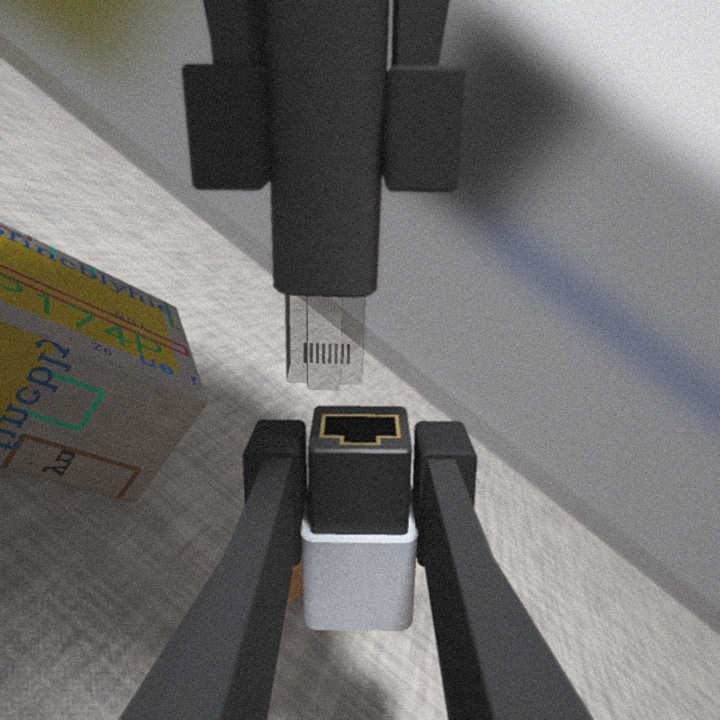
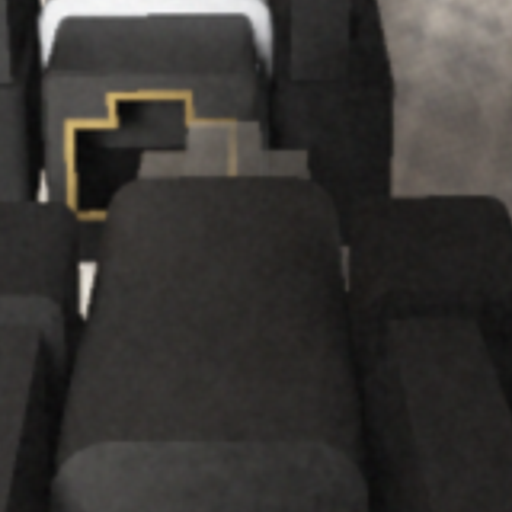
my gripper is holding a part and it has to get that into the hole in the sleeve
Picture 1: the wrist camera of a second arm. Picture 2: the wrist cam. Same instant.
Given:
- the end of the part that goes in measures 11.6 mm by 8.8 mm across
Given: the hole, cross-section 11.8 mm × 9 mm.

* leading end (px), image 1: (325, 375)
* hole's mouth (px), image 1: (360, 426)
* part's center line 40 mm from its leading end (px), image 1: (328, 100)
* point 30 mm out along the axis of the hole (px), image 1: (361, 246)
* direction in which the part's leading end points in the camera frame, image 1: [-0.03, 0.91, 0.42]
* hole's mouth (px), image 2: (151, 168)
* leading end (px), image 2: (225, 194)
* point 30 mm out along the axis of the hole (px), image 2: (140, 332)
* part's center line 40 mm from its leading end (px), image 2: (215, 437)
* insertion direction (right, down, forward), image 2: [-0.01, -0.30, 0.95]
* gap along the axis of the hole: 9.9 mm
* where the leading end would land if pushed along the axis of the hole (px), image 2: (224, 148)
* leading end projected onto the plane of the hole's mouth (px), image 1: (326, 430)
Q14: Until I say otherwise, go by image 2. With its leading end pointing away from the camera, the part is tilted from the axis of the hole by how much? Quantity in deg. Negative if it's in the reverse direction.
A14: 1.8
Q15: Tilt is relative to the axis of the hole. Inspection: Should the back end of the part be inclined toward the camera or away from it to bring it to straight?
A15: The back end should be inclined 1.8° away from the camera.
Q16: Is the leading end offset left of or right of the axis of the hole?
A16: right
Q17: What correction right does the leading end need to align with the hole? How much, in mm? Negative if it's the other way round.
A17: -5.5
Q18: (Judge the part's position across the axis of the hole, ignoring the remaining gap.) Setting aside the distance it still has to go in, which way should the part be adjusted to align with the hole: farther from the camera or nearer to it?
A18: Farther
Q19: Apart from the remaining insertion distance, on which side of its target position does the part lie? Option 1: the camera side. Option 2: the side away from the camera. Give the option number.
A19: 1
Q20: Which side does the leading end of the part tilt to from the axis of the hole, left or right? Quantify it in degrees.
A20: right, 1.4 degrees
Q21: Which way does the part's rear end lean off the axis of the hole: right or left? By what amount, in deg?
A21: left, 1.4 degrees
